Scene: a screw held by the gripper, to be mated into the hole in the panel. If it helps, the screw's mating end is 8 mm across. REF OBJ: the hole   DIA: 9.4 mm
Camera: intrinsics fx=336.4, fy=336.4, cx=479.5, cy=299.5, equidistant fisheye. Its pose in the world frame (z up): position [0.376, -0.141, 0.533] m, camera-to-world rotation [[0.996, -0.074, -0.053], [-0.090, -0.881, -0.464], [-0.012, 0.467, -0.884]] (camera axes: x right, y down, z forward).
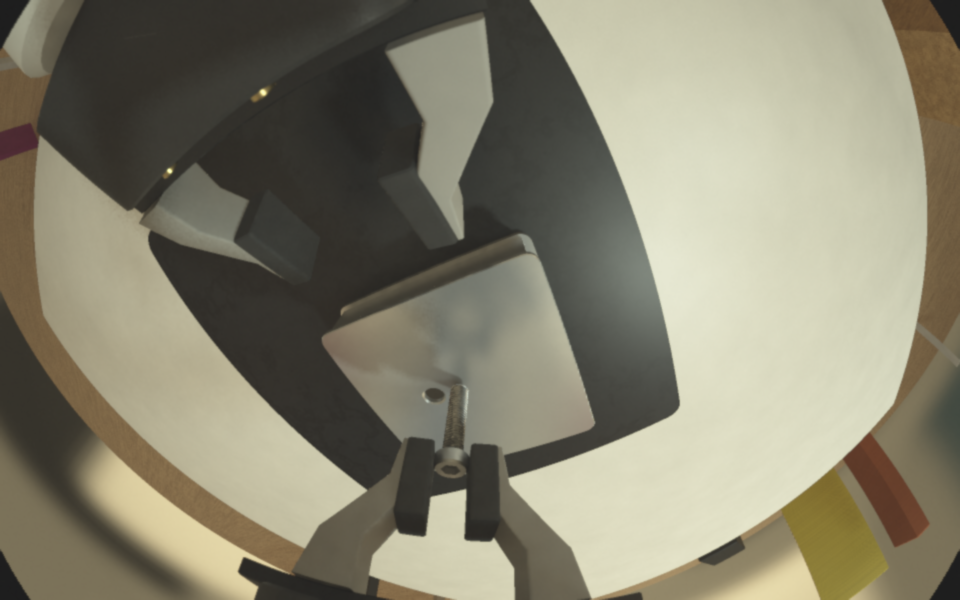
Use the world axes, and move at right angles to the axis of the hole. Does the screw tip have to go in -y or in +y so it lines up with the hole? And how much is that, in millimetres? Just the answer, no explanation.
-y, 6.5 mm

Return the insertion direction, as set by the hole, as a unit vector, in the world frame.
[0.00, 0.00, -1.00]

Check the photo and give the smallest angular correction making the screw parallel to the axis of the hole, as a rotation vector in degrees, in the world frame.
[-1, 1, 0]

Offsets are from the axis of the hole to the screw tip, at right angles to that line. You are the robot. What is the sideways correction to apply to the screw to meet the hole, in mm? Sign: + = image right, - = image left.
-10.7 mm

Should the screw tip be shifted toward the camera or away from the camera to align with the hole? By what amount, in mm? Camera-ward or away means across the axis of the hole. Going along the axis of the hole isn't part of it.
Away, 9.3 mm

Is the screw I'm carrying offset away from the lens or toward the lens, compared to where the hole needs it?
It's offset toward the lens.

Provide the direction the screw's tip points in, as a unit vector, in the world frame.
[0.02, 0.02, -1.00]

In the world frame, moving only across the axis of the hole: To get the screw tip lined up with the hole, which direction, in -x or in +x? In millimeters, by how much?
-x, 12.7 mm
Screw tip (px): [459, 390]
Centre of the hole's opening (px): [434, 396]
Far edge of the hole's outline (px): [433, 403]
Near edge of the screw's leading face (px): [460, 384]
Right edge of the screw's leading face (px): [468, 391]
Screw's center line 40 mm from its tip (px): [450, 468]
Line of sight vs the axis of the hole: 45°
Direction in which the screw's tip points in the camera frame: [0.03, -0.48, 0.87]
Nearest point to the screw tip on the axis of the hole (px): [433, 401]
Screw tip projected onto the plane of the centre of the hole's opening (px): [460, 384]
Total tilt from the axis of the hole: 2°
